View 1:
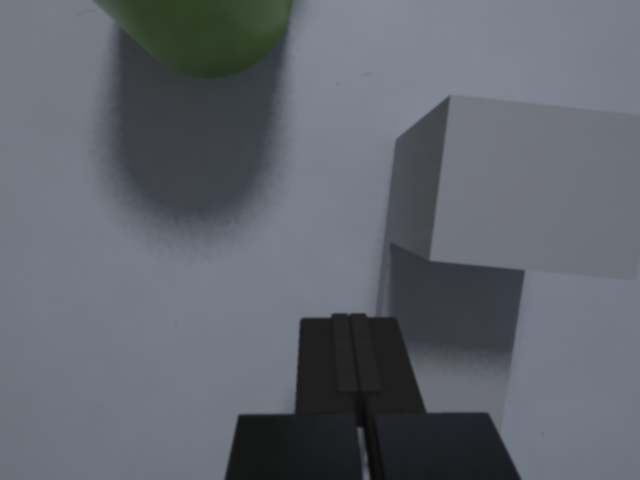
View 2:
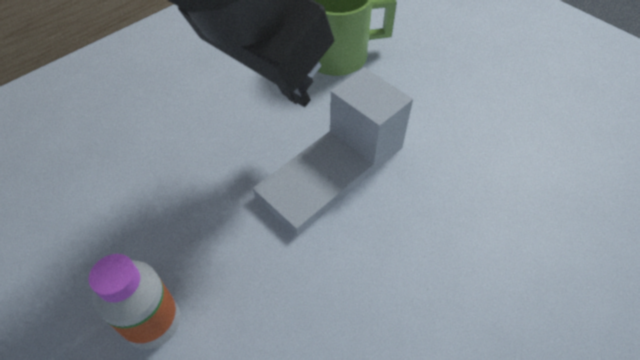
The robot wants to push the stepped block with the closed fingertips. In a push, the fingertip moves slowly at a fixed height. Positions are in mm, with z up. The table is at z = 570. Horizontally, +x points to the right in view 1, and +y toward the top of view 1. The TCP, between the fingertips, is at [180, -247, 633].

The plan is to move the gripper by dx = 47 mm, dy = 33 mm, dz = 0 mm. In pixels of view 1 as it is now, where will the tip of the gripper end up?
[509, 220]

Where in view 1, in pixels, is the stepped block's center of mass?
[470, 252]

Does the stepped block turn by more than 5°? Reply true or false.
true

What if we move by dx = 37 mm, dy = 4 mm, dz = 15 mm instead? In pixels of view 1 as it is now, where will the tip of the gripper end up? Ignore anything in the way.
[496, 331]

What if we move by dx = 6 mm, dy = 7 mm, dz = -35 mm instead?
[355, 282]

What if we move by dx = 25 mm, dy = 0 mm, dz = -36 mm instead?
[404, 299]

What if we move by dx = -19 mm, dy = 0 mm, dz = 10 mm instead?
[280, 342]
